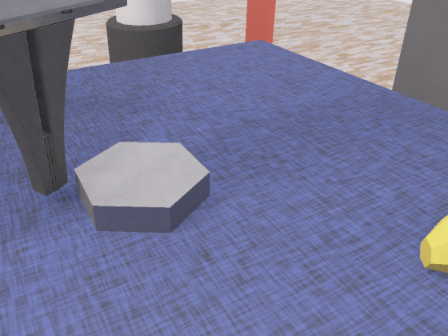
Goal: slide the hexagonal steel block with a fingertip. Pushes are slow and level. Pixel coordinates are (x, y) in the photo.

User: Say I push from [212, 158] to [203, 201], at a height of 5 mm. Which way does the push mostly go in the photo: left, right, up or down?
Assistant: down

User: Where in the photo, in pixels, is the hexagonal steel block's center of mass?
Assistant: [142, 182]

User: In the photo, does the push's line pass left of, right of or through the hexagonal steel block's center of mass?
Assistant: Right of it

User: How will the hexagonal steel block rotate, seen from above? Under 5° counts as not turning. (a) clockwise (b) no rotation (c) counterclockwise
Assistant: a
